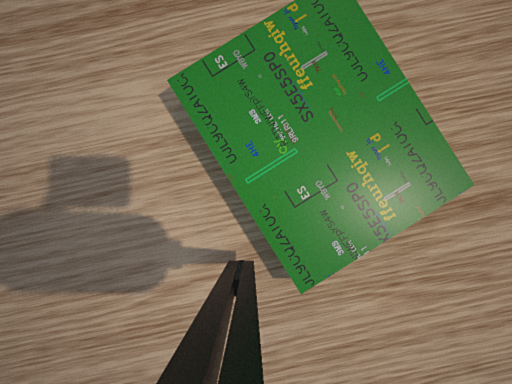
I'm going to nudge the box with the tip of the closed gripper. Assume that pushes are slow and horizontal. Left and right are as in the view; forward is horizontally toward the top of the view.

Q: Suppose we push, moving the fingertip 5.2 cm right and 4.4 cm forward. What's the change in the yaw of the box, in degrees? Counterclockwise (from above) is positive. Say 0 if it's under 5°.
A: 15

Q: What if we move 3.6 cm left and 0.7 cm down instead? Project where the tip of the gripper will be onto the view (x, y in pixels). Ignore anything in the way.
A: (193, 262)

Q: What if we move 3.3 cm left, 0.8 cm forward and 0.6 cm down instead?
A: (197, 253)
